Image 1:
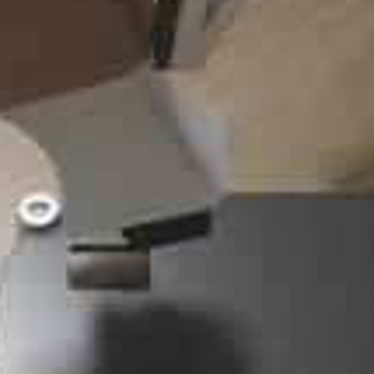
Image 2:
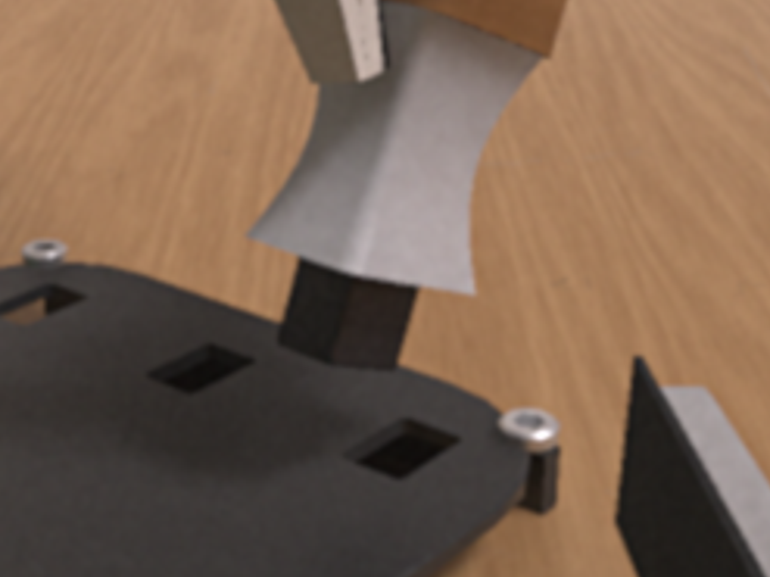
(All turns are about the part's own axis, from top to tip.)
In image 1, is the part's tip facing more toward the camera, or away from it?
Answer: away
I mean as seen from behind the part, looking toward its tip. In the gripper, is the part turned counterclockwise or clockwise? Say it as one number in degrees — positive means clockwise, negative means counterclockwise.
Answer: 8
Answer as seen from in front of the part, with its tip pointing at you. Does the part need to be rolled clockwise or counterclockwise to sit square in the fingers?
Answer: clockwise
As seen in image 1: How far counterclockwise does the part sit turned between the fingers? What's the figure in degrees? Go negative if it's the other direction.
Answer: -8
